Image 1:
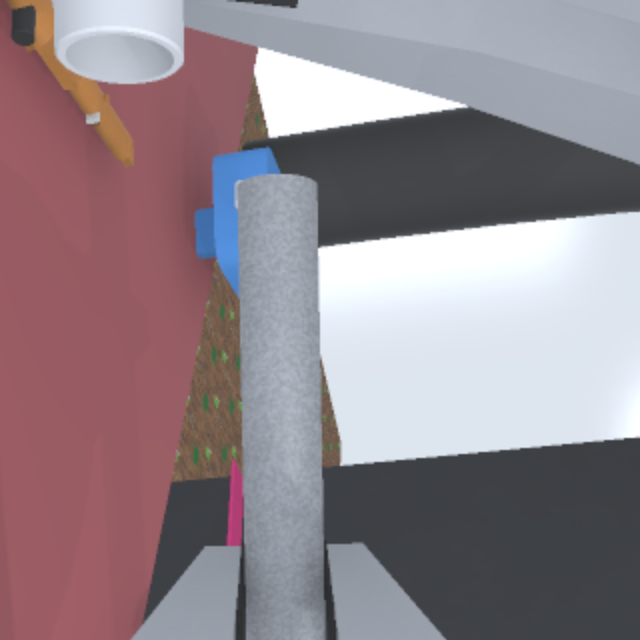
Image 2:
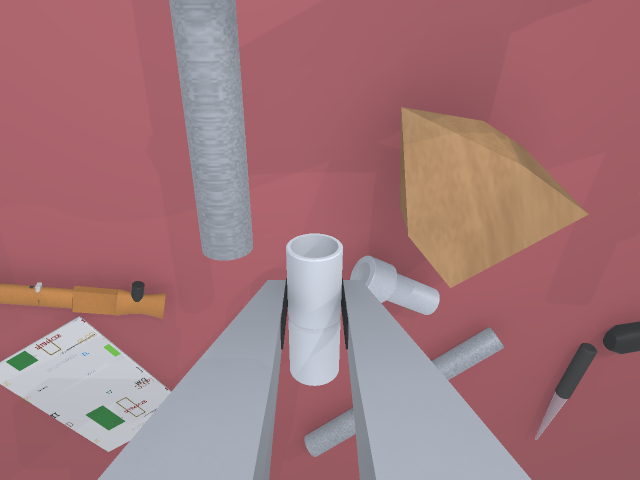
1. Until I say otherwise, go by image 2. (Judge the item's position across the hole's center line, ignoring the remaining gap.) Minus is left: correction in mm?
25 mm

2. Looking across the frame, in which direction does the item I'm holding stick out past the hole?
To the left.

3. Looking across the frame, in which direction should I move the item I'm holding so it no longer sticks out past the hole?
To the right.

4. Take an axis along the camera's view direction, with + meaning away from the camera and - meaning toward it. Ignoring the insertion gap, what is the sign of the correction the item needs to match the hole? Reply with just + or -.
+

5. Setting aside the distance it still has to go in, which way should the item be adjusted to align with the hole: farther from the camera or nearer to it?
Farther
